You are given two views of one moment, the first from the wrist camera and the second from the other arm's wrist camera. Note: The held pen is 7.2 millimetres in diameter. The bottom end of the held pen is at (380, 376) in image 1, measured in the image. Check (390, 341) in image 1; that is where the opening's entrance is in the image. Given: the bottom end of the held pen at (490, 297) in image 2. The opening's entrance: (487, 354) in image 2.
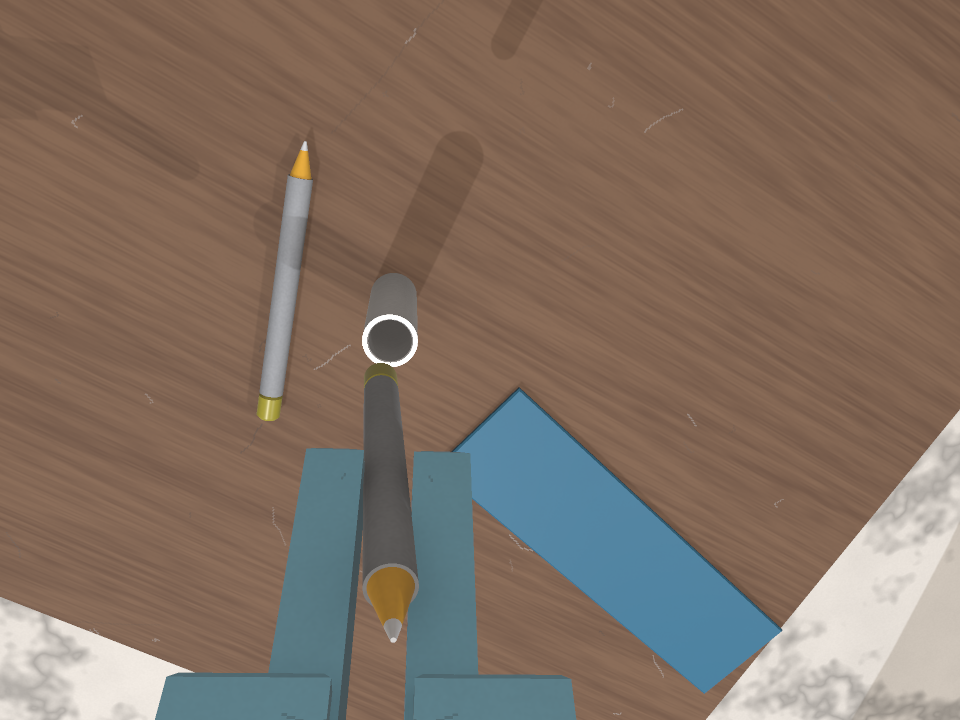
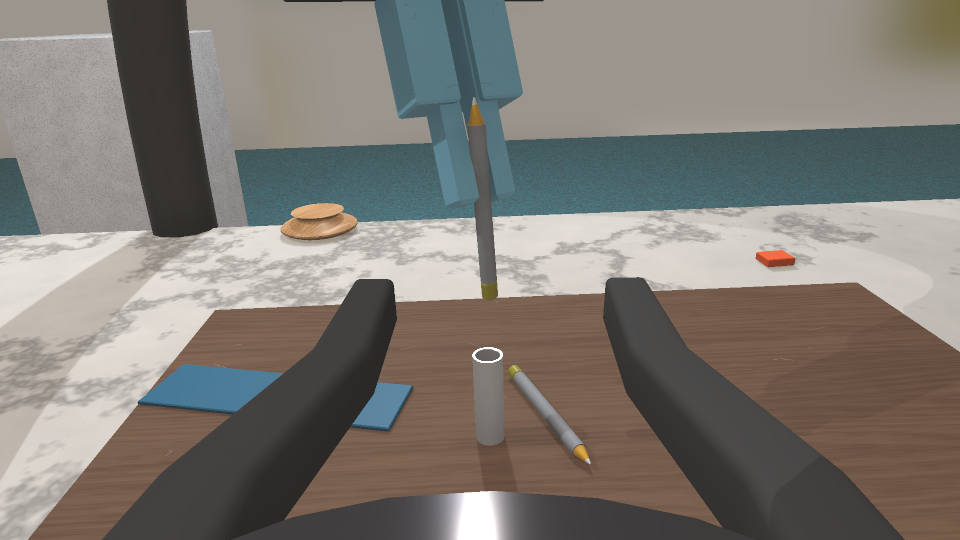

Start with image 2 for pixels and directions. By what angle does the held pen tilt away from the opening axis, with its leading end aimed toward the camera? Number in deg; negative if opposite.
-2
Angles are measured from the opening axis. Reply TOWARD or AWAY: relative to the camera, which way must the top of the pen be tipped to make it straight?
AWAY
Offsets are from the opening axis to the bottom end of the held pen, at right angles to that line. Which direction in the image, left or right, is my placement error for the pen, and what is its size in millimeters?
Right, 1.9 mm
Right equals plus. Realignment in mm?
-1.9 mm
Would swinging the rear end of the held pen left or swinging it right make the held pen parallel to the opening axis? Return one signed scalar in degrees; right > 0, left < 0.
3
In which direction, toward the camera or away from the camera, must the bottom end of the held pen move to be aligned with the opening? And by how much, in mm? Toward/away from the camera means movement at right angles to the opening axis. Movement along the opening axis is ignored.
away, 0.5 mm
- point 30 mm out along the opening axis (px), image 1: (386, 383)
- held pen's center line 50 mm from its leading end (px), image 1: (385, 486)
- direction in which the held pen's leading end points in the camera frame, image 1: [-0.13, -0.33, 0.93]
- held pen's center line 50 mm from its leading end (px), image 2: (481, 189)
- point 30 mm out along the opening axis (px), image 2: (485, 296)
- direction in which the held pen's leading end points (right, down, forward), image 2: [0.07, 0.91, 0.41]
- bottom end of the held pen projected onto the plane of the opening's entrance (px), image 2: (491, 355)
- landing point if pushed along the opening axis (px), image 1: (384, 335)
